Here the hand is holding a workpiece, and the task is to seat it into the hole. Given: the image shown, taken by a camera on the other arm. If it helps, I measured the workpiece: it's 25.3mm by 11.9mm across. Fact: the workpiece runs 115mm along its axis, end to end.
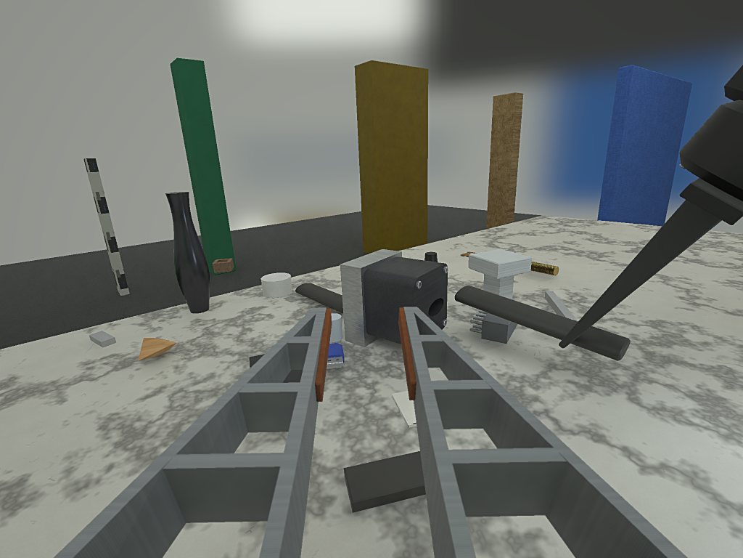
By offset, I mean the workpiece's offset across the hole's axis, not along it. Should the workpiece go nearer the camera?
Yes
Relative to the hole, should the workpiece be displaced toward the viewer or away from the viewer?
Toward the viewer
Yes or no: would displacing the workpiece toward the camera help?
Yes
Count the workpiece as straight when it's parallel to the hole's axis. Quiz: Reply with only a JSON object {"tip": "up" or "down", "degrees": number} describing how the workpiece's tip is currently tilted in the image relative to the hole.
{"tip": "up", "degrees": 8}
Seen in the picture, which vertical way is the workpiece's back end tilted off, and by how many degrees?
Down, 8°
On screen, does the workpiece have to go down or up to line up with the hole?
Down
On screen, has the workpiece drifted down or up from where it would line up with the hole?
Up
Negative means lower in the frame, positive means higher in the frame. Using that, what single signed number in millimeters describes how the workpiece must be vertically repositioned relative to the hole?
-15.4 mm
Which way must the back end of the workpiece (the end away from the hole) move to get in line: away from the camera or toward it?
Away from the camera
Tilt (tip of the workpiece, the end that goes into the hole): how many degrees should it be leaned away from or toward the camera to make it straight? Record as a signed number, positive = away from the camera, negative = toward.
-5°
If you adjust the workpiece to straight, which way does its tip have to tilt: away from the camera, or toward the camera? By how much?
Toward the camera, 5 degrees
